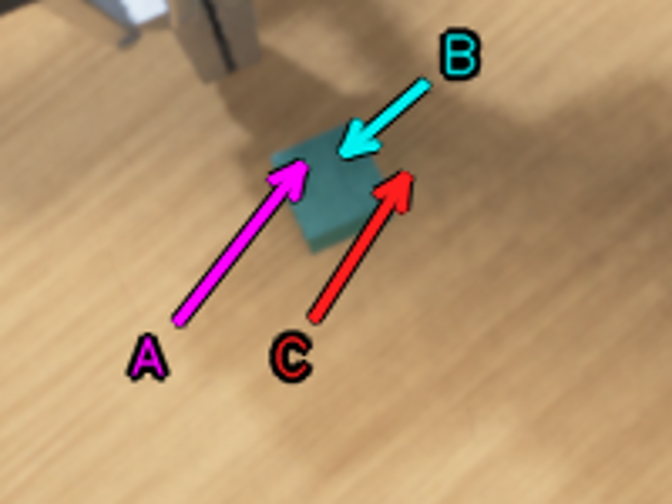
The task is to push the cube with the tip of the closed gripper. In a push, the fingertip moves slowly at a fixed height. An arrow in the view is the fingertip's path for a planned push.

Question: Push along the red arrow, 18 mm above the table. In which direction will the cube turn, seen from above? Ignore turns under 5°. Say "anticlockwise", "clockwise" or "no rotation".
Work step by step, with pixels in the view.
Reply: The push goes from [314, 317] to [404, 178].
In the view, it goes mostly up.
The center of mass is at [333, 188]. Projected to the push's height, it's at [332, 184].
The push's line passes right of the center of mass.
Pushing up, right of the center of mass, turns it counterclockwise.
Answer: anticlockwise
